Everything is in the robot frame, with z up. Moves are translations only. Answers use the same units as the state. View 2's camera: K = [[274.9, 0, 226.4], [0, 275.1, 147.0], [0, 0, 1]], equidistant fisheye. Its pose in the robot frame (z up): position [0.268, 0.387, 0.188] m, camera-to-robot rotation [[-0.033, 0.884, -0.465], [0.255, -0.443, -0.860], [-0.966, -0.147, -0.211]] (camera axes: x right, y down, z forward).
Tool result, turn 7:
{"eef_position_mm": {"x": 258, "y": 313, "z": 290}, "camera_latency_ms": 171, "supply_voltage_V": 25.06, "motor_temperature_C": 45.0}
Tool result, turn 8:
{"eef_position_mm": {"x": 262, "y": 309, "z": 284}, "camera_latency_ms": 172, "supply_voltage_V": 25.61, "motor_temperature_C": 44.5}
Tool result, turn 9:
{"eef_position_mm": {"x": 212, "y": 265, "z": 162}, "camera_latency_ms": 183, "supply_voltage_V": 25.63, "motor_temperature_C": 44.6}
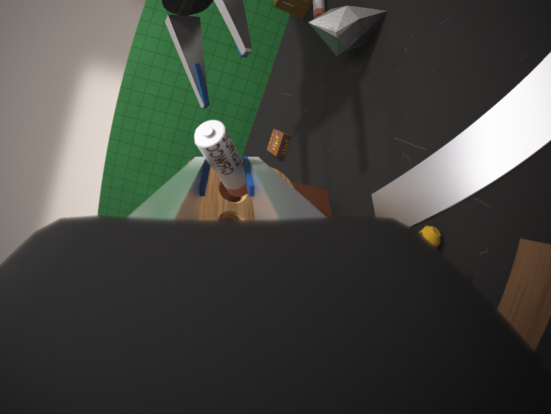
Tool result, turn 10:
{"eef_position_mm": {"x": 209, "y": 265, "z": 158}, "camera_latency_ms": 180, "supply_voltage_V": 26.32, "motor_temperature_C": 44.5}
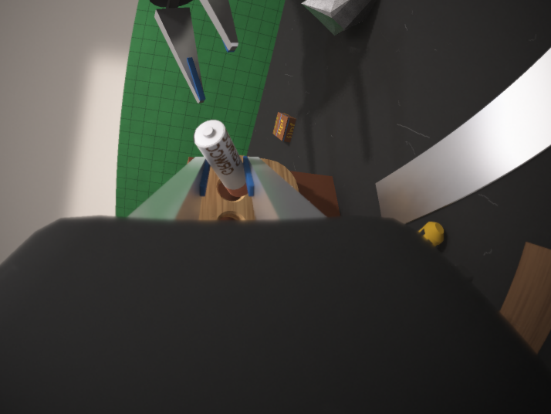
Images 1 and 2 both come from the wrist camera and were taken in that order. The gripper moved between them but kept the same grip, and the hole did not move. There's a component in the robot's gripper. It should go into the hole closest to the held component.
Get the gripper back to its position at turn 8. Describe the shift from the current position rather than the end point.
{"x": 53, "y": 44, "z": 126}
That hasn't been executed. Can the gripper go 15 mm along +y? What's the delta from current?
{"x": 0, "y": 15, "z": 0}
